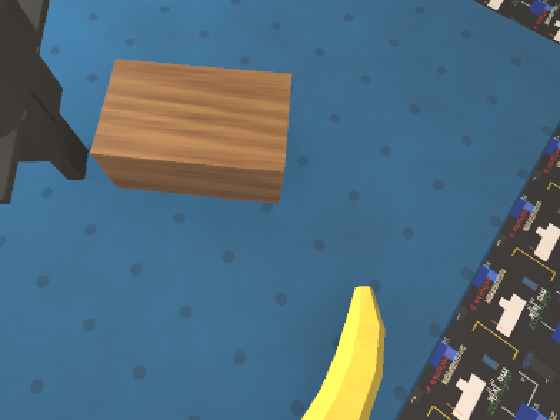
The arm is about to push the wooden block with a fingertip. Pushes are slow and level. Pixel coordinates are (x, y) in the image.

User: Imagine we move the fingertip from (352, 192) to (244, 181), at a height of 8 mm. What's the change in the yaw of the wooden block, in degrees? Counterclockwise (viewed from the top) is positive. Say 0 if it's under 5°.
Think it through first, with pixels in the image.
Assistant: In the image, it goes mostly left.
The center of mass is at (199, 133). Projected to the push's height, it's at (202, 146).
The push's line passes below the center of mass.
Pushing left, below the center of mass, turns it clockwise.
Answer: -7
